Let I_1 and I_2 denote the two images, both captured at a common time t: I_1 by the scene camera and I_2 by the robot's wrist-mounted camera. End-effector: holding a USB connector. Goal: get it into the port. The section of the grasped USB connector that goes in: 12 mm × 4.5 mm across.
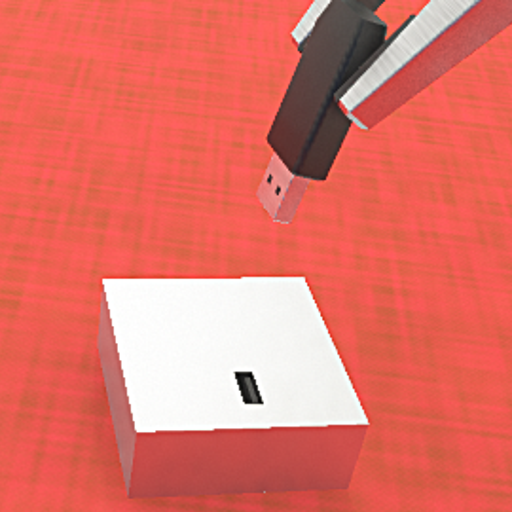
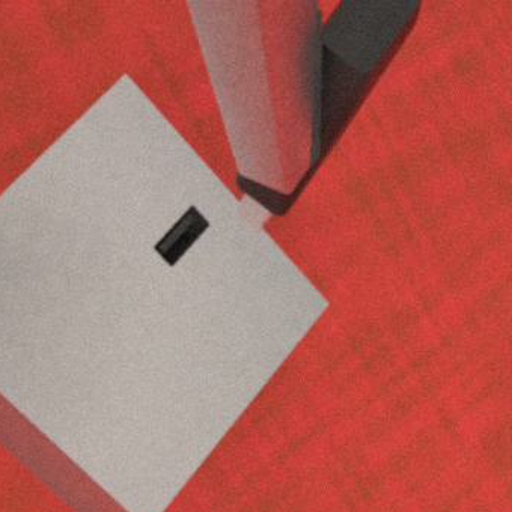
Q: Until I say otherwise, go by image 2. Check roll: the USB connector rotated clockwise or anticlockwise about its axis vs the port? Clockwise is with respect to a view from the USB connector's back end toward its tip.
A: Anticlockwise
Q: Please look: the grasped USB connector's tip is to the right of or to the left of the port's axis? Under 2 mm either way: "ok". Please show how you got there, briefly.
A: Tip at [266, 194], port at [182, 235]
Gap along the axis ≈ 43.7 mm
Pushed straight in, it lands at [148, 269]
Its miss has a component of 33.5 px to the left
Scale that way ≈ 5.13 px/mm
Offset = 33.5 / 5.13 = 6.5 mm
Final answer: Left
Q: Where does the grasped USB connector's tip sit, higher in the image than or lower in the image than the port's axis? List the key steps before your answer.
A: Tip at [266, 194], port at [182, 235]
Gap along the axis ≈ 43.7 mm
Pushed straight in, it lands at [148, 269]
Its miss has a component of 39.7 px toward the bottom of the picture
Scale that way ≈ 5.37 px/mm
Offset = 39.7 / 5.37 = 7.4 mm
Final answer: Lower
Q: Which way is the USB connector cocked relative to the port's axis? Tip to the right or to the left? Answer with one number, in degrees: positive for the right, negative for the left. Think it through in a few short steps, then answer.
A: Tip at [266, 194]
30 mm back along its center line: [330, 86]
If it were straight, that would be at [383, 120]
The difference has a component of 49.9 px to the left
At about 6.94 px/mm, that's 49.9 / 6.94 = 7.2 mm
Its back end leans asin(7.2 / 30) = 14° that way, so its tip points to the right
Final answer: +14
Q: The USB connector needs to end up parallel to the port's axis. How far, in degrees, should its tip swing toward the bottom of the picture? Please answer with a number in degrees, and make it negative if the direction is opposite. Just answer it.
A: -6
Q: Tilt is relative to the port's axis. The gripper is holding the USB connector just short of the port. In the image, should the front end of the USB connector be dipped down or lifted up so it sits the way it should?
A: up
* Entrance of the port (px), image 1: [248, 388]
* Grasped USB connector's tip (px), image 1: [272, 209]
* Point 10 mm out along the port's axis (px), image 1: [255, 355]
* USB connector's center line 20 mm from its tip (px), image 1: [309, 126]
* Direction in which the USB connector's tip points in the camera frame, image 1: [-0.32, 0.76, 0.57]
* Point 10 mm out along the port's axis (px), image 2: [206, 220]
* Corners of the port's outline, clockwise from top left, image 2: [192, 204], [210, 224], [171, 268], [152, 247]
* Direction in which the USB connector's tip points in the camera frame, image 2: [-0.32, 0.16, 0.94]
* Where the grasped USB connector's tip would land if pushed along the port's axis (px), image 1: [241, 362]
